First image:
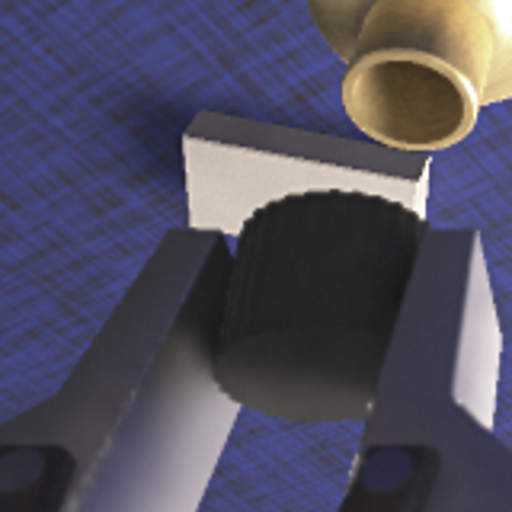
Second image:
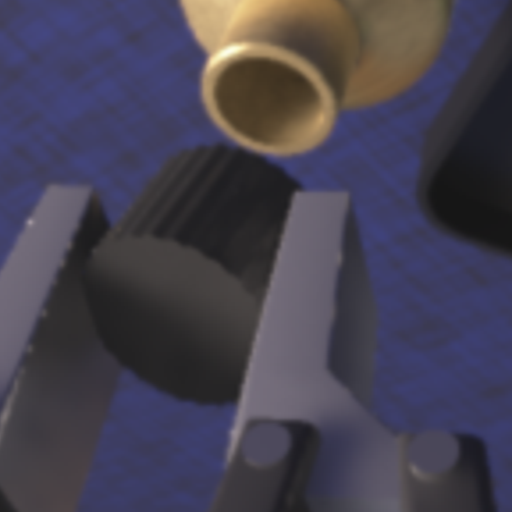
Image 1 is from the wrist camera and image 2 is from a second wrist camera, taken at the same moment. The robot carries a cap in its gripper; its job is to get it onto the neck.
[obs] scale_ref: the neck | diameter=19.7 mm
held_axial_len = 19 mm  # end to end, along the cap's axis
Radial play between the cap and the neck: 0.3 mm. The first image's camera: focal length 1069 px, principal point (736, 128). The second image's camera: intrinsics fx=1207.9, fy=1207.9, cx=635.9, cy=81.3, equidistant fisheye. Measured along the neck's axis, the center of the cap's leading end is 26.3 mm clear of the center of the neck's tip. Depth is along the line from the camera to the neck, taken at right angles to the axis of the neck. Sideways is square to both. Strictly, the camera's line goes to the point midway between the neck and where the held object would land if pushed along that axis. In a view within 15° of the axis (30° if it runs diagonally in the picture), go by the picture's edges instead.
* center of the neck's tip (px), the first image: (408, 103)
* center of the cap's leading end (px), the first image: (341, 245)
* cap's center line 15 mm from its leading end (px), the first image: (328, 349)
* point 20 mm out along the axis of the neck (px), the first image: (377, 201)
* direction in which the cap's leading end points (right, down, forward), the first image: [-0.13, -0.77, 0.63]
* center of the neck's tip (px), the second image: (268, 102)
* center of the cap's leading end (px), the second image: (239, 228)
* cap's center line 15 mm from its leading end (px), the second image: (189, 304)
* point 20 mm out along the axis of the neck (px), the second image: (228, 201)
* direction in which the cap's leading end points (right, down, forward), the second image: [0.13, -0.48, 0.87]
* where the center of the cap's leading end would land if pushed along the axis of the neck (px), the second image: (290, 94)
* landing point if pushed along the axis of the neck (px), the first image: (386, 112)

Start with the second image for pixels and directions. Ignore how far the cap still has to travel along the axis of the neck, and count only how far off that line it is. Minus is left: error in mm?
2 mm

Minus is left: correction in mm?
-2 mm

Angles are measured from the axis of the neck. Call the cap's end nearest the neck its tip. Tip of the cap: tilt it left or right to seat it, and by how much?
Left by 9.4°

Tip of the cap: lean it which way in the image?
Left

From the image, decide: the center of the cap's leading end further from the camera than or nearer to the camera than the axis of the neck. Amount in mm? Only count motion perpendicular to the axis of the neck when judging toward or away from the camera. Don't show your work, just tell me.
nearer, 3 mm

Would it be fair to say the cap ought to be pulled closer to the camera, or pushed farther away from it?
pushed

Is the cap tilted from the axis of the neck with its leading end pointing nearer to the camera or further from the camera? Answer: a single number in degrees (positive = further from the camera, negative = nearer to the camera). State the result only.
+5.2

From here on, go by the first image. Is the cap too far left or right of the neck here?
left

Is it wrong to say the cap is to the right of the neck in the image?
Yes
